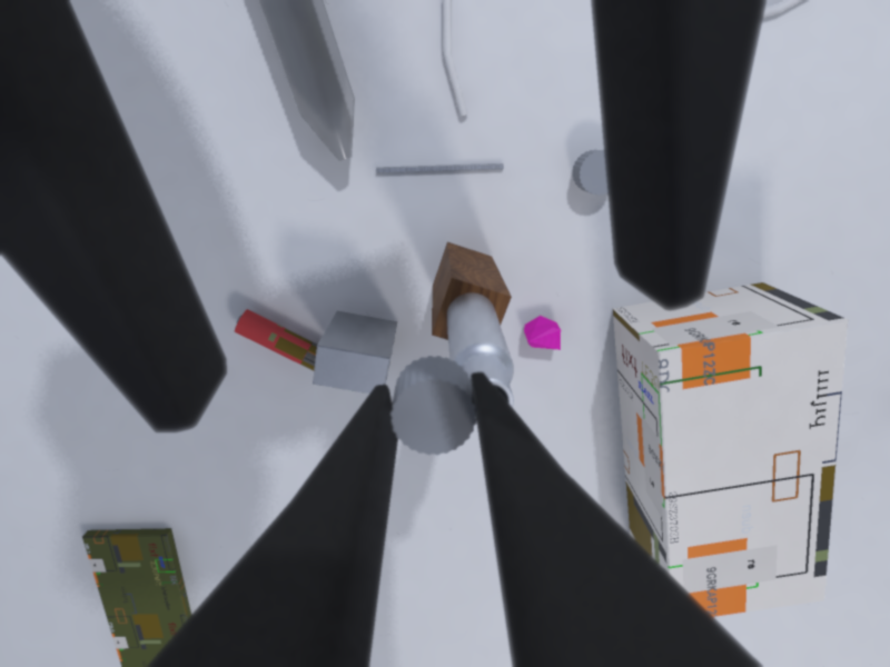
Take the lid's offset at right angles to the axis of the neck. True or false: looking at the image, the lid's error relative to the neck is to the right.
False

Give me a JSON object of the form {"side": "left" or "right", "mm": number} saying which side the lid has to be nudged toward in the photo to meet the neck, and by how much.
{"side": "right", "mm": 14.4}

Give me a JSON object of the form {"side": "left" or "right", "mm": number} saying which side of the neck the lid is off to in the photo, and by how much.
{"side": "left", "mm": 14.4}

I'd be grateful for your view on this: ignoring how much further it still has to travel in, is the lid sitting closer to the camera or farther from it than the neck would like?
closer
